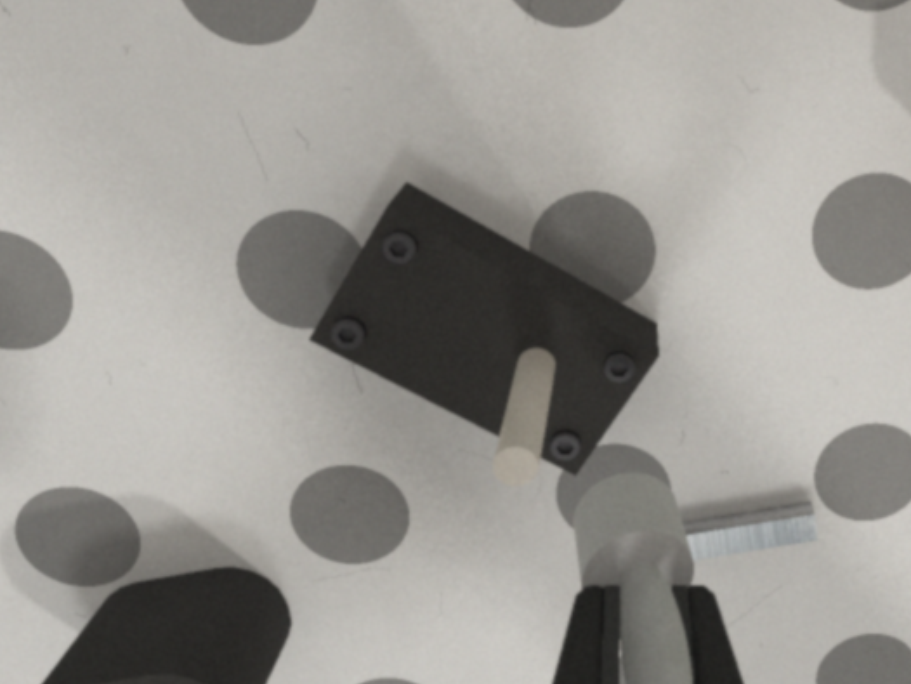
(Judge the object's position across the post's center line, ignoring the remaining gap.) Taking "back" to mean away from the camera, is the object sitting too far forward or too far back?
too far back
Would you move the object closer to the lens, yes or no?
Yes
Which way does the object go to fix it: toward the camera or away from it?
Toward the camera, 6.3 mm.
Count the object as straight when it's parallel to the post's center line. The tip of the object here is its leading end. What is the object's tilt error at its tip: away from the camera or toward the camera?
The tip is off by 3° toward the camera.
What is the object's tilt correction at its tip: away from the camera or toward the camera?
The tip needs 3° away from the camera.
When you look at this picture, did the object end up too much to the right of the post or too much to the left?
right
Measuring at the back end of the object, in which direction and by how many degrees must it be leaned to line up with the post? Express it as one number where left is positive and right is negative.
+9°
